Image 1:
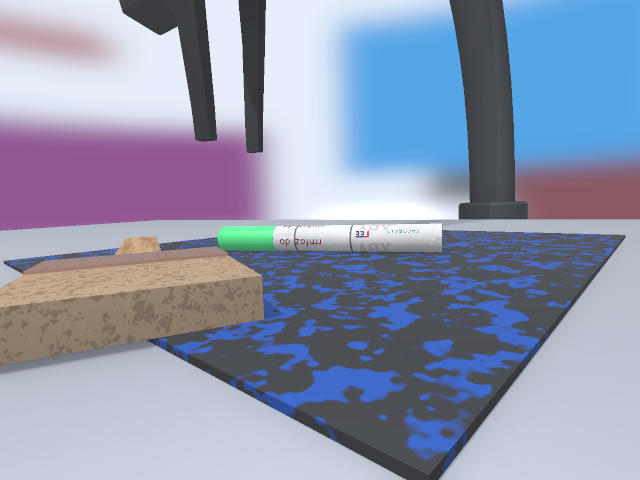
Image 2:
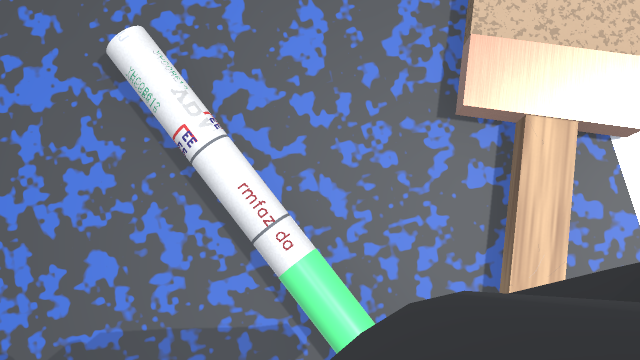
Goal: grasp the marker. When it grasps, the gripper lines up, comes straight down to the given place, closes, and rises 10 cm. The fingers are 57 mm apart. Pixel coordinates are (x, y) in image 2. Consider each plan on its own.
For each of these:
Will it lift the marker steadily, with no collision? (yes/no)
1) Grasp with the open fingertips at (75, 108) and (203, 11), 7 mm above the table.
yes
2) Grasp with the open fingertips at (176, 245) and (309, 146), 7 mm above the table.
yes
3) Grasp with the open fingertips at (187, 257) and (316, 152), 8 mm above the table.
yes
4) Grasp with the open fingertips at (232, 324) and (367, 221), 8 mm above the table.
yes
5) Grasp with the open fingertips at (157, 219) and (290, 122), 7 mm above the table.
yes
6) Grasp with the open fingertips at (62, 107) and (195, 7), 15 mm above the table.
no
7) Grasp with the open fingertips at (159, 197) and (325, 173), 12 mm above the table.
no
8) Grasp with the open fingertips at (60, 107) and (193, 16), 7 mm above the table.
yes
